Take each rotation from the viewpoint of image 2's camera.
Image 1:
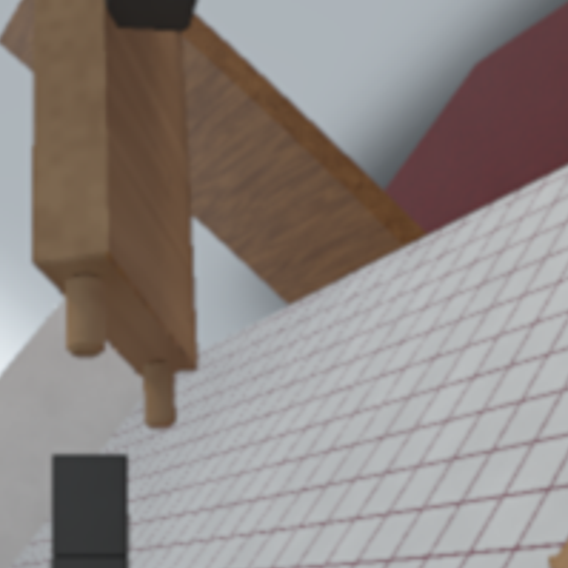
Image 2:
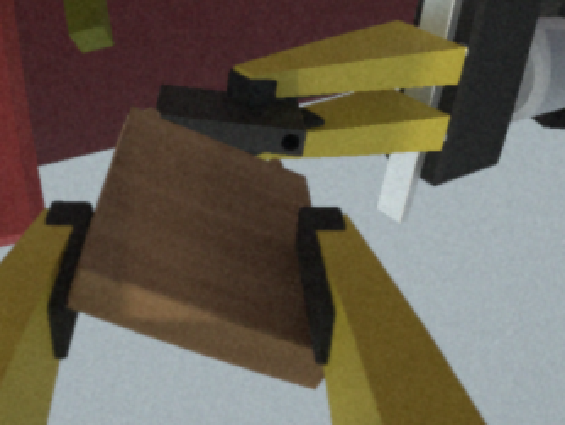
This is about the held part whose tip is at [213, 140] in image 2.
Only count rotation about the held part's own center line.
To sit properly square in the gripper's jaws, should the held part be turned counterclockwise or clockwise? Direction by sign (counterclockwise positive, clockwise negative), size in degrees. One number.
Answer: 22

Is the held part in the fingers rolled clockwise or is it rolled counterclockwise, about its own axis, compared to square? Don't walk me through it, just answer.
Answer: Clockwise
